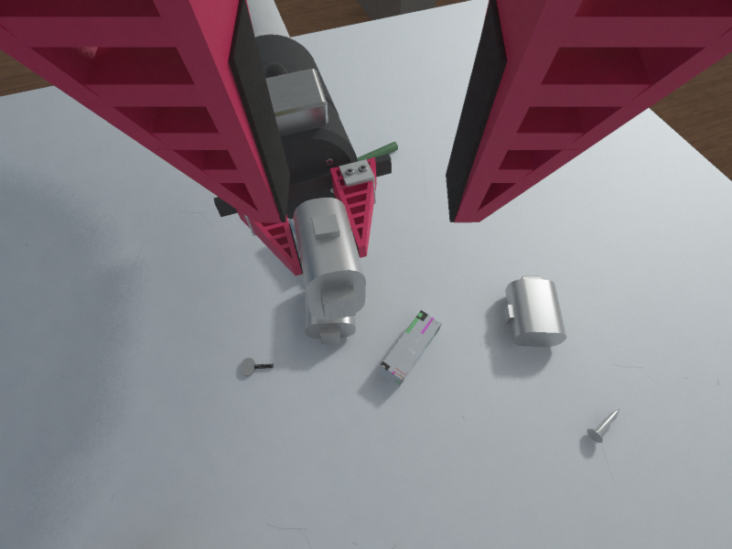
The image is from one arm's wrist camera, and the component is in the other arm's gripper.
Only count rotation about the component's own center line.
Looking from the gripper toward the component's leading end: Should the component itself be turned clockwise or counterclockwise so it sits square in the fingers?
Clockwise
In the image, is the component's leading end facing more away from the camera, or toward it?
Toward
